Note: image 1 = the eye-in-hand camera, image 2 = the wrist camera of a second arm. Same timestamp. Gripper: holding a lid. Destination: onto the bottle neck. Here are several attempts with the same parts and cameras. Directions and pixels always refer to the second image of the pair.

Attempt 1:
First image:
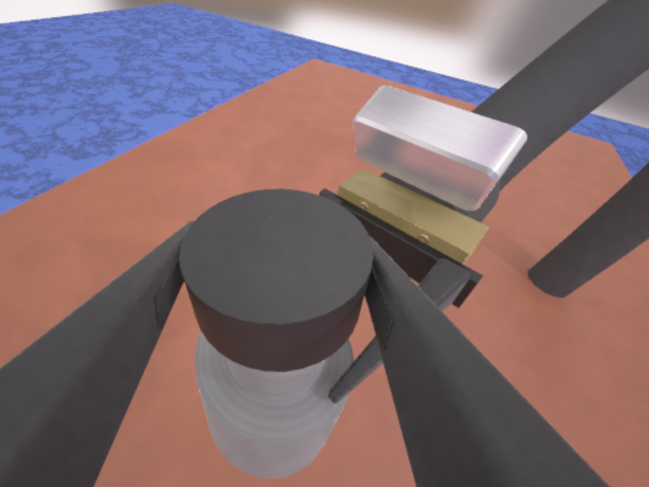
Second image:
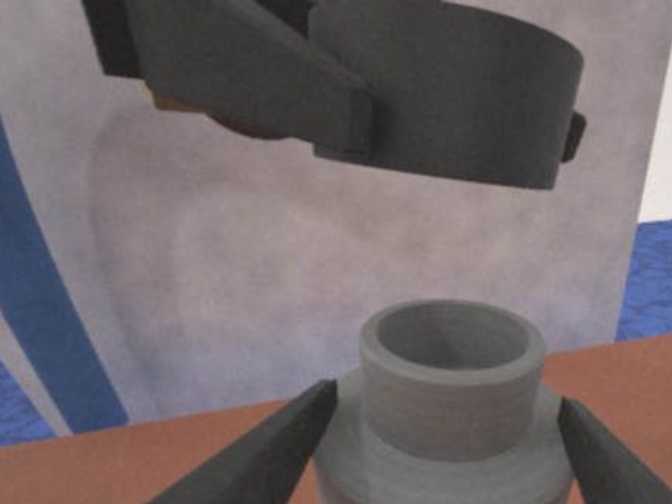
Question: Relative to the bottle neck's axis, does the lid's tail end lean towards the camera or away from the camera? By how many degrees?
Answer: 2 degrees away
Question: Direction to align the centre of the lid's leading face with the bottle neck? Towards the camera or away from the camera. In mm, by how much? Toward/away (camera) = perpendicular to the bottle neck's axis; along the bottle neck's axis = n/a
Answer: 9 mm towards

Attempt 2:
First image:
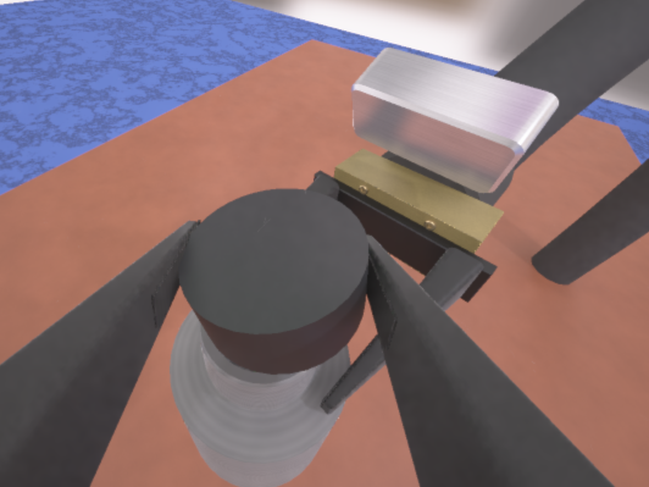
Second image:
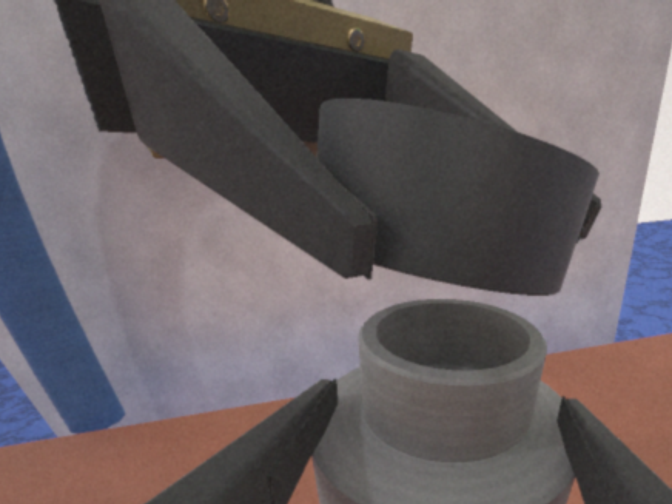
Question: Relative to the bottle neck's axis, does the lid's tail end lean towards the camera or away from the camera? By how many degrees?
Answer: 8 degrees away
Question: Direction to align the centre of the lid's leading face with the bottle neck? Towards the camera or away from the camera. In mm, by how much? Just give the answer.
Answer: 3 mm away
